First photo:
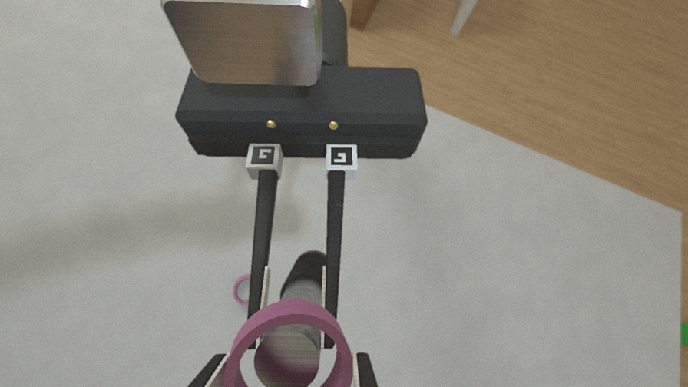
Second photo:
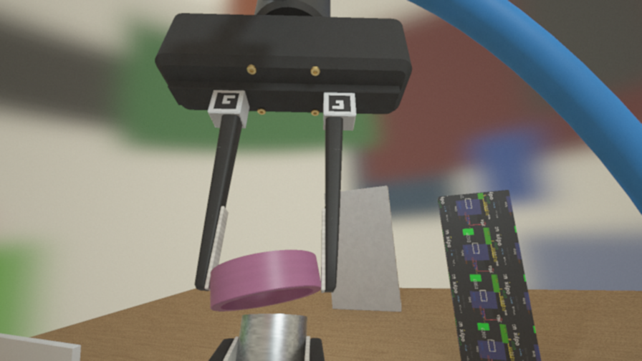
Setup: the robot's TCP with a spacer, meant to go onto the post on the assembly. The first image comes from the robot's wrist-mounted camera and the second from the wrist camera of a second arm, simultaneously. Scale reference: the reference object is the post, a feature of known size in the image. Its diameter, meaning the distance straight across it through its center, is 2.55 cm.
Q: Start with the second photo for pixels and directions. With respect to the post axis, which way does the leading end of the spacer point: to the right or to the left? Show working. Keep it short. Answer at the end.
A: Leading end at (268, 299)
10 mm back along its center line: (266, 273)
If it were straight, that would be at (271, 272)
The difference has a component of 5.1 px to the left
At about 2.51 px/mm, that's 5.1 / 2.51 = 2.0 mm
Its rear end leans asin(2.0 / 10) = 12° that way, so its leading end points to the right
Answer: Right

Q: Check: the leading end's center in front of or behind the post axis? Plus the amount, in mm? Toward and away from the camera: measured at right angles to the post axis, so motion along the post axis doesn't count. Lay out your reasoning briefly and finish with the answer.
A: The second photo: leading end at (268, 299), post at (275, 316)
The first photo: leading end at (289, 355), post at (286, 362)
Let g be the gap along the axis, d the offset away from the second photo's camera, and s the offset to the right in the second photo
s ≈ -3.0 mm
In the second photo it looks 5.8 mm out along the axis: 1.0 g - 0.06 d = 5.8
In the first photo it looks -2.4 mm out along the axis: 0.55 g + 0.76 d + 0.34 s = -2.4
Solving: g = 5.5 mm, d = -5.8 mm
Answer: In front, 5.8 mm
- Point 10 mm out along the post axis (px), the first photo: (281, 379)
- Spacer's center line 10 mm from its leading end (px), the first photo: (290, 372)
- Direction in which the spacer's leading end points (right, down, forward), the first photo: [-0.22, -0.03, 0.98]
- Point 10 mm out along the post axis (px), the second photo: (277, 289)
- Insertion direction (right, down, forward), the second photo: [-0.01, 0.87, -0.50]
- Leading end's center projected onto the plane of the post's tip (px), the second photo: (267, 315)
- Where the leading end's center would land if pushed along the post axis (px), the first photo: (292, 346)
